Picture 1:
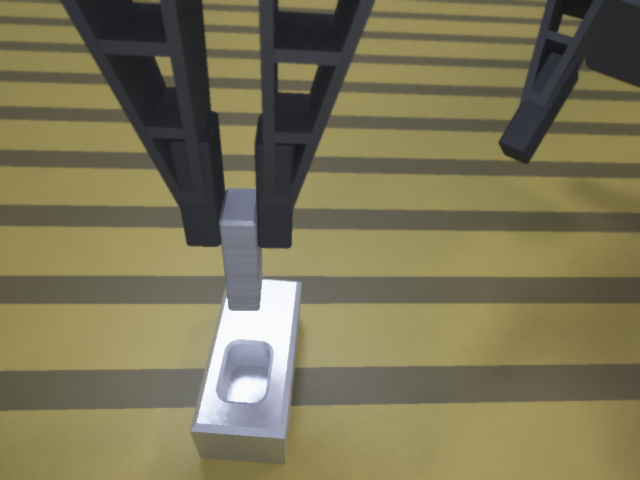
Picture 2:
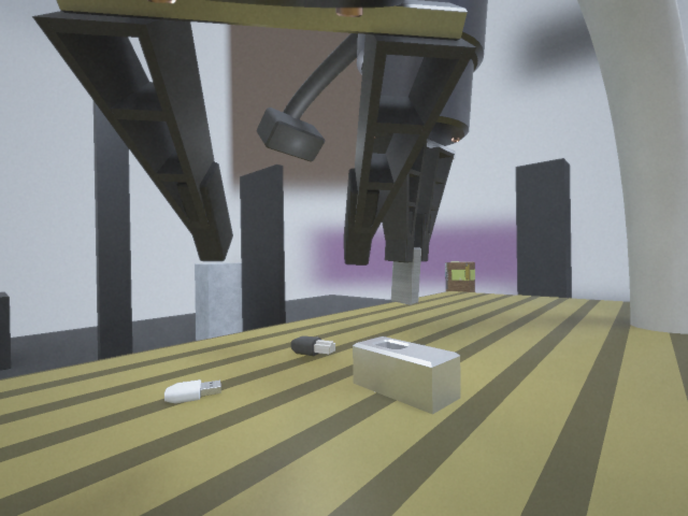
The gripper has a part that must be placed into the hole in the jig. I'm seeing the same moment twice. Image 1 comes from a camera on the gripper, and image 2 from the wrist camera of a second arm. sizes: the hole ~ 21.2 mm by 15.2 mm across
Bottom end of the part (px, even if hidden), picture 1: (246, 293)
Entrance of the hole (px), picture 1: (245, 370)
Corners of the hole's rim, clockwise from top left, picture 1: (229, 341), (271, 344), (263, 401), (217, 398)
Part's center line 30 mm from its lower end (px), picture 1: (241, 219)
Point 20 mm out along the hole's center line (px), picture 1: (241, 339)
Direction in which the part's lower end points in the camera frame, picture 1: [-0.06, 0.74, 0.67]
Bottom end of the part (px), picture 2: (404, 302)
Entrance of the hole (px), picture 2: (391, 344)
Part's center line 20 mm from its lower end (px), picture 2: (406, 271)
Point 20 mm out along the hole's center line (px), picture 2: (391, 314)
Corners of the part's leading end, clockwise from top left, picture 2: (391, 301), (398, 299), (417, 303), (410, 304)
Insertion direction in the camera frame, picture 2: [0.02, 1.00, 0.00]
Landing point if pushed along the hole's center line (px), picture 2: (405, 347)
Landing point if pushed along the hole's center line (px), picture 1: (251, 341)
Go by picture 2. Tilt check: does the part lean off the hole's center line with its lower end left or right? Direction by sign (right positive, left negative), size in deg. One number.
-4
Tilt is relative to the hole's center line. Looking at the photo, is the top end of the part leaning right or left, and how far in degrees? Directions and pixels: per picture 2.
Right, 4°
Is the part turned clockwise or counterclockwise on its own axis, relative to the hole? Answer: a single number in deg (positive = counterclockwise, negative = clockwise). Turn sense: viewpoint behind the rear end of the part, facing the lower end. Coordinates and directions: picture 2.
5
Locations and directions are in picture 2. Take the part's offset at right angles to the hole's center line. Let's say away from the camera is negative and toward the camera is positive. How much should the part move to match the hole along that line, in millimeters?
-7.1 mm
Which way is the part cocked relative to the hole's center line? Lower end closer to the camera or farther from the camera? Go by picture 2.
Farther
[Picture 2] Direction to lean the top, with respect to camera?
Away from the camera.
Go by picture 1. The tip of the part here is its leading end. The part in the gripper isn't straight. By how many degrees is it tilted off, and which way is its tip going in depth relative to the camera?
5°, tip toward the camera
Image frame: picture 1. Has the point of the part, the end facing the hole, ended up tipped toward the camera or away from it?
Toward the camera
